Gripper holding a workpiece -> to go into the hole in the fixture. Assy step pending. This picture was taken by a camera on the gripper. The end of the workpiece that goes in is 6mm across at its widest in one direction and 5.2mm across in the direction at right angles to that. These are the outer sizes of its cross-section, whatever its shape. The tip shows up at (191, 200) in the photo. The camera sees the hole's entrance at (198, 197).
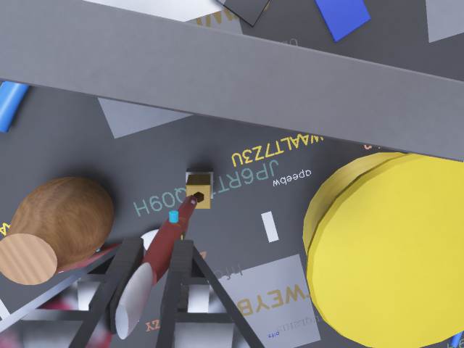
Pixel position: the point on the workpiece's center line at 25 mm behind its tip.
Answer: (177, 224)
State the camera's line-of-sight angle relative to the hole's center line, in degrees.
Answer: 21
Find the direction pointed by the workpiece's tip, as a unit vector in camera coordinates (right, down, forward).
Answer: [0.07, -0.27, 0.96]
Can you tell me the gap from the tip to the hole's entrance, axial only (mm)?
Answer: 14
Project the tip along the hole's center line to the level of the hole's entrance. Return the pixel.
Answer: (193, 190)
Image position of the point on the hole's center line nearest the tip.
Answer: (197, 208)
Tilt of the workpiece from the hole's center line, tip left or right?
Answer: Right
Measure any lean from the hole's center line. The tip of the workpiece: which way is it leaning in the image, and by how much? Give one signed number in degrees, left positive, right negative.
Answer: -8°
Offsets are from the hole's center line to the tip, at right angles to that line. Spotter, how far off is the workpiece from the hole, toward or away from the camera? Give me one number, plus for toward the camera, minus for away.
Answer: +3 mm
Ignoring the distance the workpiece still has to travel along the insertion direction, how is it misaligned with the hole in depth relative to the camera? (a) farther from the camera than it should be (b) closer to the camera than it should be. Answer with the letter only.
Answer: b
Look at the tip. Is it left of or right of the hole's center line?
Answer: Left
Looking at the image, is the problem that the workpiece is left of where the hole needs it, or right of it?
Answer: It's left of it.
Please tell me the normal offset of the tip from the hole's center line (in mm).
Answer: 5
